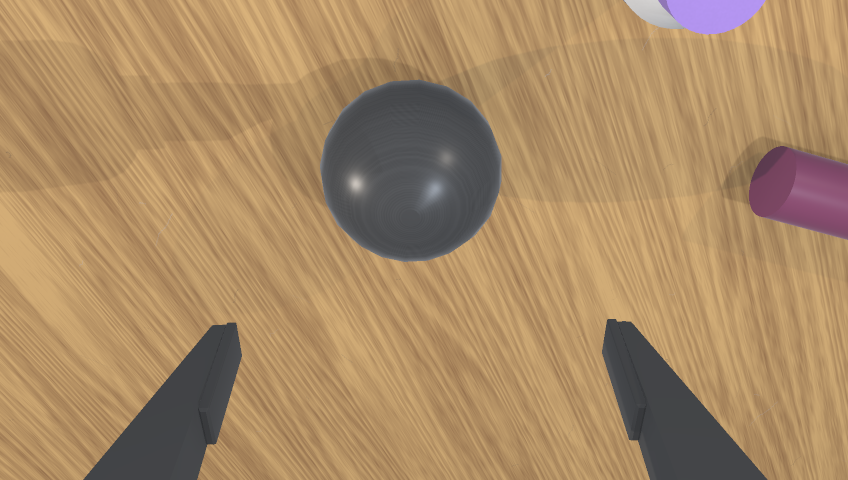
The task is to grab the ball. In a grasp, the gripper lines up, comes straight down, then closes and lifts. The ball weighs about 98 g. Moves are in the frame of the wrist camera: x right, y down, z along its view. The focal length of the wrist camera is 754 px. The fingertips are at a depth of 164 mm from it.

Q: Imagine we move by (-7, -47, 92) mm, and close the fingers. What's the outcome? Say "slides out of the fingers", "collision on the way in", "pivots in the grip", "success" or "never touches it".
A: slides out of the fingers

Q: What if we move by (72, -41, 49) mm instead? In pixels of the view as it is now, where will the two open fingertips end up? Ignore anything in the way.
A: (537, 168) and (817, 166)

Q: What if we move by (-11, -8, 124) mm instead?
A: (290, 274) and (497, 272)
